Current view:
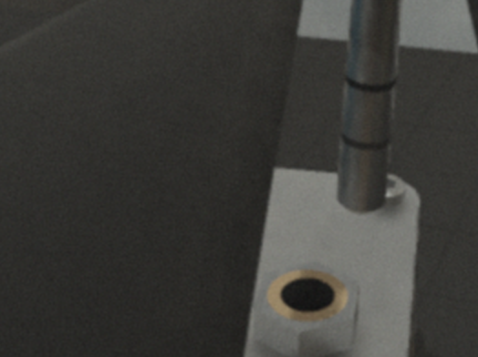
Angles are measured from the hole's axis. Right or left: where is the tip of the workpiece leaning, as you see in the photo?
left

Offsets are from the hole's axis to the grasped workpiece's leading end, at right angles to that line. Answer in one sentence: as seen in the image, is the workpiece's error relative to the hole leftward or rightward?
Its error is rightward.

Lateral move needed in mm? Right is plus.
-6 mm

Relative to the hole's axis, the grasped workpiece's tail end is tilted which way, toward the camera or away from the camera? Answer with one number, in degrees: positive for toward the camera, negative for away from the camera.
1

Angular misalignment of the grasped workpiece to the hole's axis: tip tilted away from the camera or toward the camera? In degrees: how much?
away, 1 degree

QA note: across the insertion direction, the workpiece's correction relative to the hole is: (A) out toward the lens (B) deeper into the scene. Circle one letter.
B

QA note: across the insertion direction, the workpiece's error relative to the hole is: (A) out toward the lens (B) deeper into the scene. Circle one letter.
A

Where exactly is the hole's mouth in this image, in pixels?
(307, 294)

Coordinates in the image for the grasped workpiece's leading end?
(360, 204)

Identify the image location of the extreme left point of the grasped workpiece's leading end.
(342, 203)

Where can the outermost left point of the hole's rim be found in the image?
(280, 293)

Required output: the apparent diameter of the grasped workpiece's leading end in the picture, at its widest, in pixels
35 px

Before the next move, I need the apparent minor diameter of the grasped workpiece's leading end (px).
19 px

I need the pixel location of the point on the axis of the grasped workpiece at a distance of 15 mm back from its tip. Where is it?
(369, 92)

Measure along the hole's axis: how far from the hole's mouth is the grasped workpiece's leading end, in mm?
13 mm

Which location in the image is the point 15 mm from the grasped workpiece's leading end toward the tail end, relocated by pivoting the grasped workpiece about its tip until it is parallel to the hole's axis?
(364, 91)

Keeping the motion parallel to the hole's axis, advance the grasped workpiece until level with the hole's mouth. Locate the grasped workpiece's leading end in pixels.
(357, 303)
